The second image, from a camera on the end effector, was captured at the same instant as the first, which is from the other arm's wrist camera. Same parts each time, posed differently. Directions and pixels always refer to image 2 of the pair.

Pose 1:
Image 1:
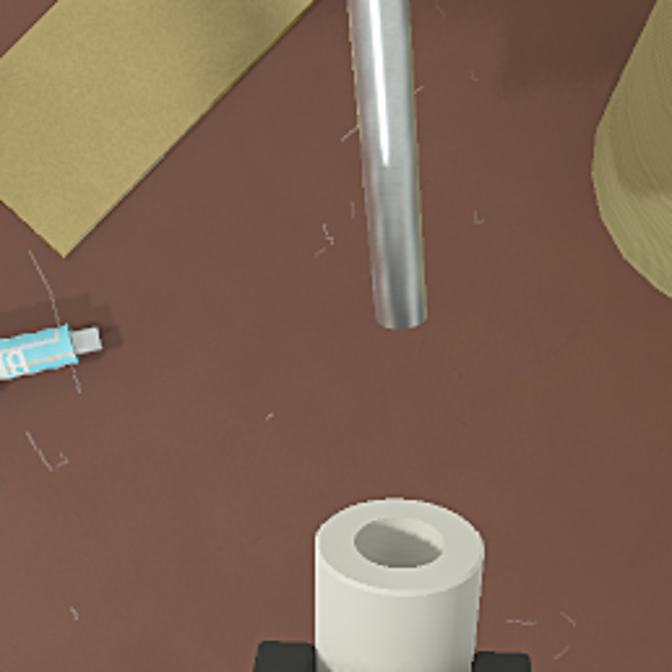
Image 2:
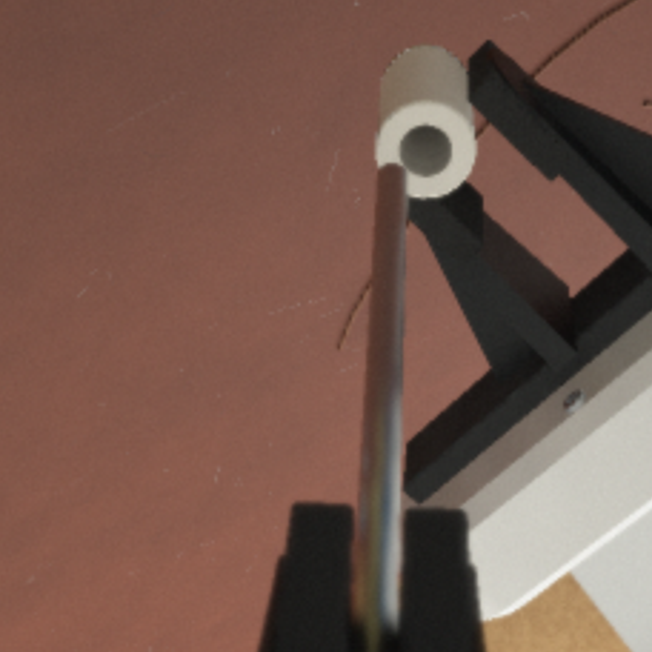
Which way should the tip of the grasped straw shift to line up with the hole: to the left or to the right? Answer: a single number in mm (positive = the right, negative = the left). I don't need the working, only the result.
+5

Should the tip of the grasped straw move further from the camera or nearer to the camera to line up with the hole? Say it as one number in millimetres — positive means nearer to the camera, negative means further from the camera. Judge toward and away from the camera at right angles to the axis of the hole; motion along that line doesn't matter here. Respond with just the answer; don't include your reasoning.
-4

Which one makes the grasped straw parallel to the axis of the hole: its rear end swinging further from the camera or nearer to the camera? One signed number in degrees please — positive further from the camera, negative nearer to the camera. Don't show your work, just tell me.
-8

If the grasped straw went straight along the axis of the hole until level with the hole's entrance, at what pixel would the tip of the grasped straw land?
[394, 129]

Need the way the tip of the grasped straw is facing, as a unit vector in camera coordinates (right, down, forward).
[0.02, -0.69, 0.72]

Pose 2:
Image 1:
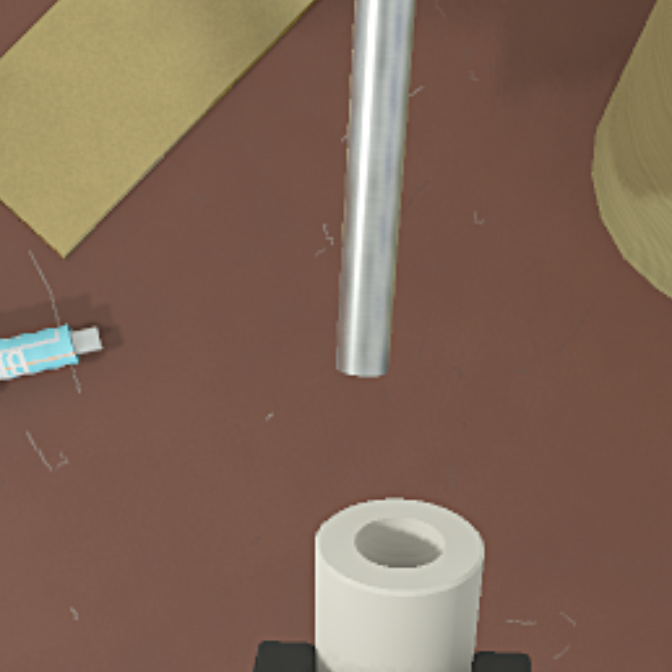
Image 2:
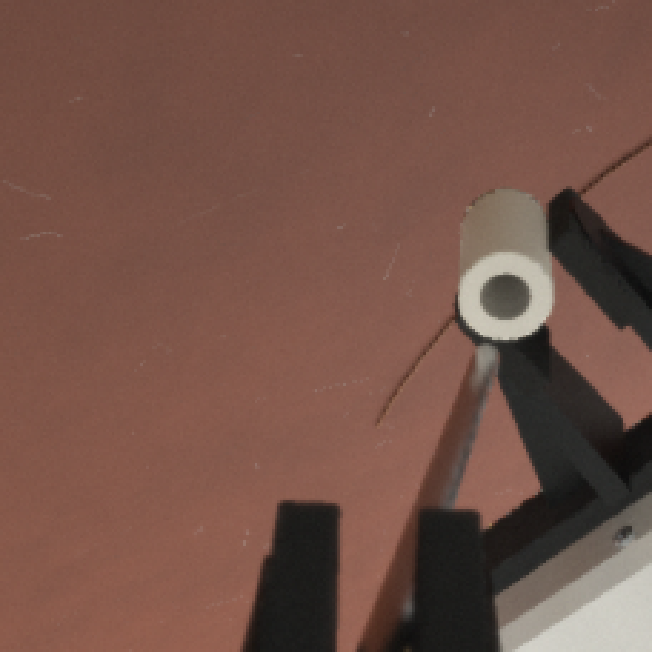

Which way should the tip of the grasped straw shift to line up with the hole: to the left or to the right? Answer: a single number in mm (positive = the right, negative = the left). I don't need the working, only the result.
+3

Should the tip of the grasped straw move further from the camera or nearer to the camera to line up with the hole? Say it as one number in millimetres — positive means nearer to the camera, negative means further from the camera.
+3

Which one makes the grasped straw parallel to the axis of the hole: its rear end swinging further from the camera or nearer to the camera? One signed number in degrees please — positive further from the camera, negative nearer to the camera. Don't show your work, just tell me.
+10

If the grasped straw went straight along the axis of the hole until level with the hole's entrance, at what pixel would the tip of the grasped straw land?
[487, 311]

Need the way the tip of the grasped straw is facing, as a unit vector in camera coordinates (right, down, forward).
[0.18, -0.40, 0.90]

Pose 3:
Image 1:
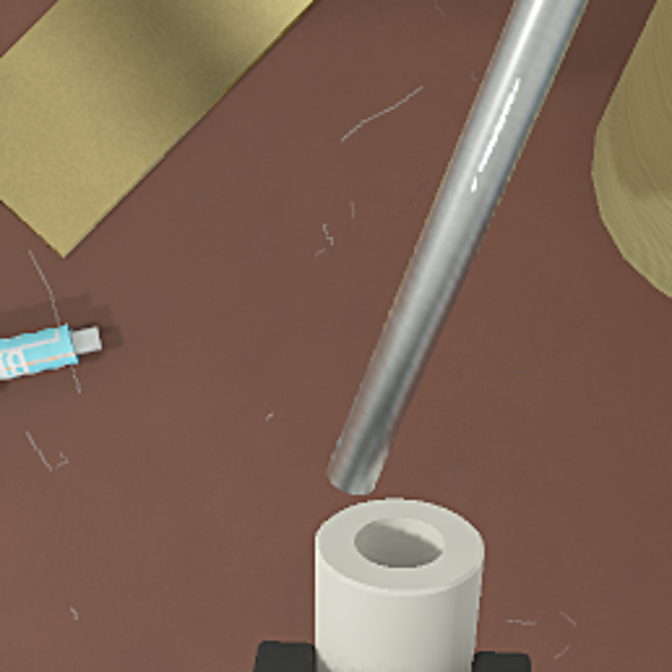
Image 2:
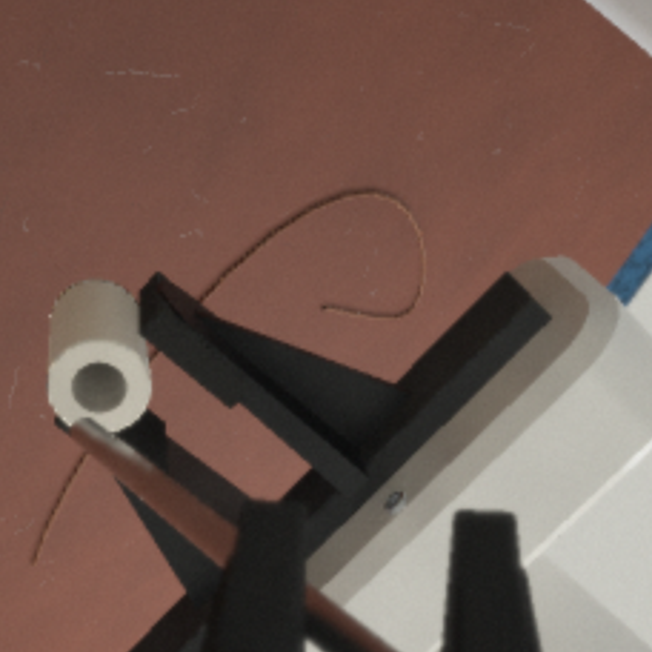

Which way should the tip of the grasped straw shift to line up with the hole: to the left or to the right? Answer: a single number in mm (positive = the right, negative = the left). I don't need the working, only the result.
+3

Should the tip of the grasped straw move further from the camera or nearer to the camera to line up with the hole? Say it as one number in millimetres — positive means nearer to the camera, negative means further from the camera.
+5

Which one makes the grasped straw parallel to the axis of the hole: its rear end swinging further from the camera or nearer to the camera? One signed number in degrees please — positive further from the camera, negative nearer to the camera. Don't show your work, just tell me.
+11

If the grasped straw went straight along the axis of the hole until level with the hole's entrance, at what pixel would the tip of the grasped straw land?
[84, 412]

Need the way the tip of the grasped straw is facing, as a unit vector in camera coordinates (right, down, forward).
[-0.47, -0.26, 0.84]
